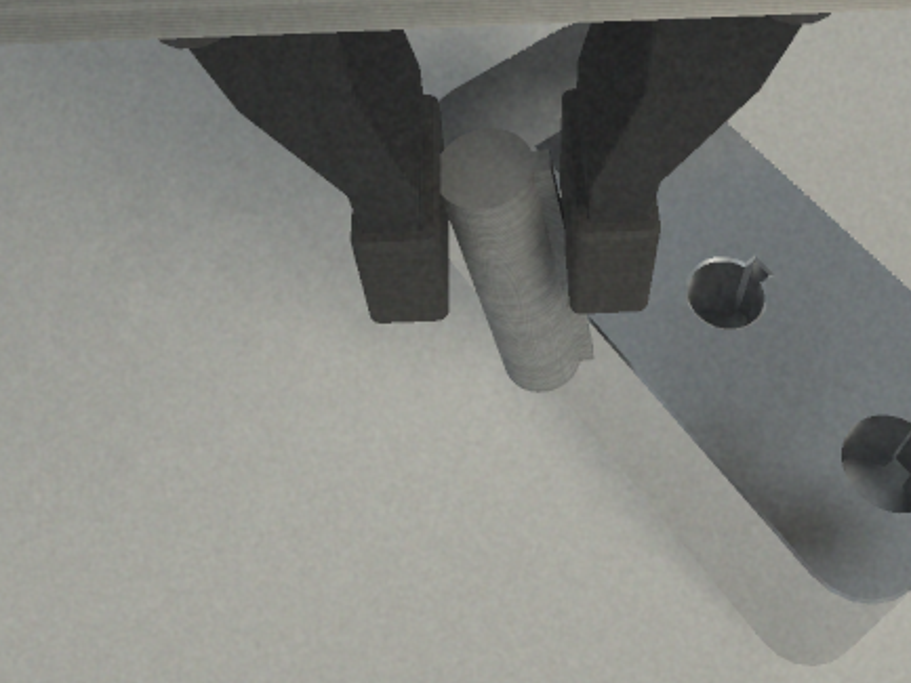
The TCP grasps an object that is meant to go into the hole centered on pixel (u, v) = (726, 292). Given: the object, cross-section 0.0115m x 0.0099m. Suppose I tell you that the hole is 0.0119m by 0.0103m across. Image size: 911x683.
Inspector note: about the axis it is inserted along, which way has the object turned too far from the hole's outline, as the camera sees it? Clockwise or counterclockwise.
clockwise
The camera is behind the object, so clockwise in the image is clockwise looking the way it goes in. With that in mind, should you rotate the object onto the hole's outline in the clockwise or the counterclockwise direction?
Rotate it in the counterclockwise direction.
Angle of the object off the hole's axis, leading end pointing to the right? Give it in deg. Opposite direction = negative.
8
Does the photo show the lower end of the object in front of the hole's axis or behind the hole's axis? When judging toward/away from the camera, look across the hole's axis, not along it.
in front
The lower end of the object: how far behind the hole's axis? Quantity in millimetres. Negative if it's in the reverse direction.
-14.9
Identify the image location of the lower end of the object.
[542, 356]
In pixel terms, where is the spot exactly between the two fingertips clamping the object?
[506, 244]
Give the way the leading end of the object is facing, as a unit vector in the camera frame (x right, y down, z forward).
[0.15, 0.61, 0.77]
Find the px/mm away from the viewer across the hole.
6.5
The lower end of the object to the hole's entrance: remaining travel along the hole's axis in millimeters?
2.2 mm
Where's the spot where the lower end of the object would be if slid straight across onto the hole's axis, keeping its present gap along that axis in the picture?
[728, 284]
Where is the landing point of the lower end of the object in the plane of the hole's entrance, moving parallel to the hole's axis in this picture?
[542, 363]
